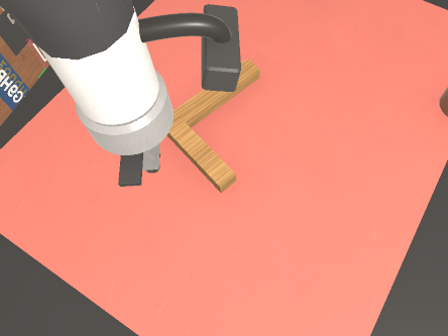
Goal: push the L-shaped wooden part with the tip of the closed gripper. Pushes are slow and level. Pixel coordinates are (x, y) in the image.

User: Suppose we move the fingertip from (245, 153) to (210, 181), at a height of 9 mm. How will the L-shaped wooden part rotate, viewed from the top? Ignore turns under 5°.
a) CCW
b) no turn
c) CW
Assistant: c
